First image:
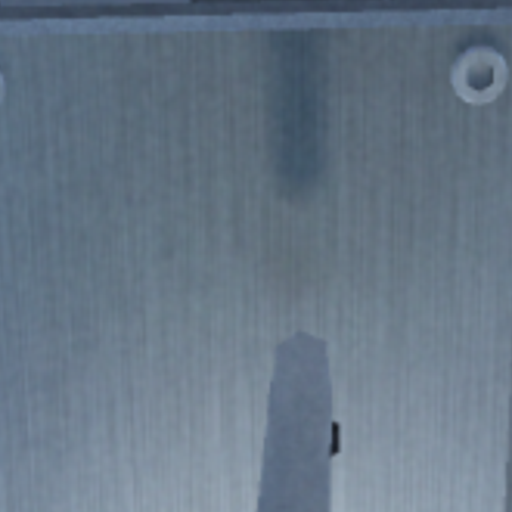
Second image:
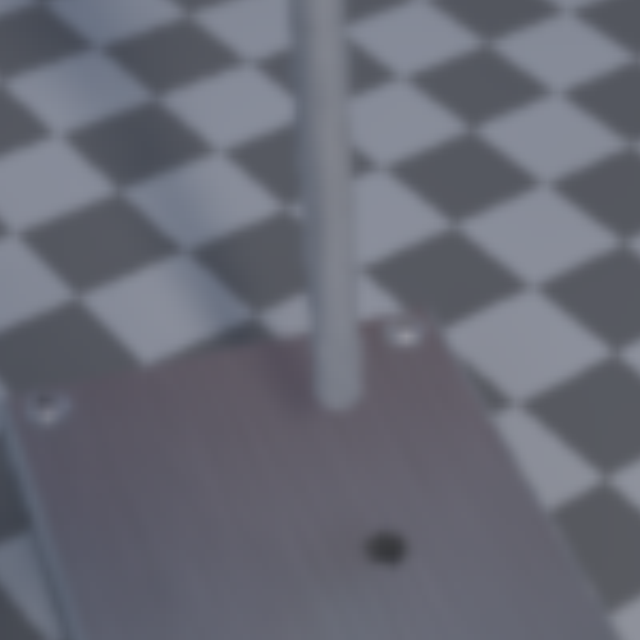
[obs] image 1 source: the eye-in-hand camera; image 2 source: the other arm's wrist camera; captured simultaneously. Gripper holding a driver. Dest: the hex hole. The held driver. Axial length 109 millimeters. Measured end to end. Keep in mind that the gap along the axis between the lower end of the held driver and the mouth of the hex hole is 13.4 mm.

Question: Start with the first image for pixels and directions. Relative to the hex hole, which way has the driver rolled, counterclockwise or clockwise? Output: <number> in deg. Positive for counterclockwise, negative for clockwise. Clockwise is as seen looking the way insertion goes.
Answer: +5

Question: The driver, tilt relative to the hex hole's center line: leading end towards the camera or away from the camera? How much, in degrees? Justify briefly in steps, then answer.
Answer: Leading end at (302, 357)
30 mm back along its center line: (296, 460)
If it were straight, that would be at (311, 466)
The difference has a component of 6.9 px towards the camera
At about 12.07 px/mm, that's 6.9 / 12.07 = 0.6 mm
Its rear end leans asin(0.6 / 30) = 1° that way, so its leading end points away from the camera
=> away, 1°

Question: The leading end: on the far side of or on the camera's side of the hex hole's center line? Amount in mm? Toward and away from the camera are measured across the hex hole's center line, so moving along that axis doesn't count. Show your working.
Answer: The first image: leading end at (302, 357), hex hole at (315, 438)
The second image: leading end at (338, 396), hex hole at (387, 548)
Let g be the gap along the axis, d the offset away from the first image's camera, and s the offset to the right in the first image
s ≈ -0.6 mm
In the first image it looks -7.5 mm out along the axis: 0.32 g + 0.95 d = -7.5
In the second image it looks 17.1 mm out along the axis: 0.69 g - 0.66 d + 0.31 s = 17.1
Solving: g = 13.2 mm, d = -12.4 mm
=> camera's side, 12.4 mm

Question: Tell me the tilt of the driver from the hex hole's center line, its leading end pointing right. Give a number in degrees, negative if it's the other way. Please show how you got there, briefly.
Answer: Leading end at (302, 357)
30 mm back along its center line: (296, 460)
If it were straight, that would be at (311, 466)
The difference has a component of 13.9 px left
At about 12.68 px/mm, that's 13.9 / 12.68 = 1.1 mm
Its rear end leans asin(1.1 / 30) = 2° that way, so its leading end points right
=> +2

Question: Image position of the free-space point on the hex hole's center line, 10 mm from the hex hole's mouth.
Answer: (318, 472)

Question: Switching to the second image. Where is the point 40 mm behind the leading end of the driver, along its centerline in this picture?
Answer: (321, 89)

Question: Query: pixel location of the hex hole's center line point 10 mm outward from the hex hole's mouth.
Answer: (388, 486)

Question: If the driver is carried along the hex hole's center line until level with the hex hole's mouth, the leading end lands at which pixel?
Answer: (339, 480)

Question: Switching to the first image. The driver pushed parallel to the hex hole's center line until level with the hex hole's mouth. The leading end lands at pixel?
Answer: (299, 318)

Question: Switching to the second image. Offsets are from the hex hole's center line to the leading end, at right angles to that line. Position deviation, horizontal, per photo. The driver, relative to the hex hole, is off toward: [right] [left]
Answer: Left

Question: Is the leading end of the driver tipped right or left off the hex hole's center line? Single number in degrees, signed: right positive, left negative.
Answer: +2
